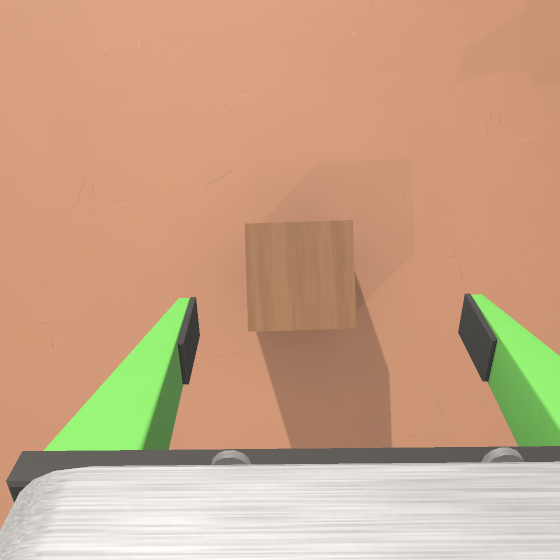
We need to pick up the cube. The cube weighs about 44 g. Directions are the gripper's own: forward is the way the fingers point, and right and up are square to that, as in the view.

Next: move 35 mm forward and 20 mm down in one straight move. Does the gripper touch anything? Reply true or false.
false
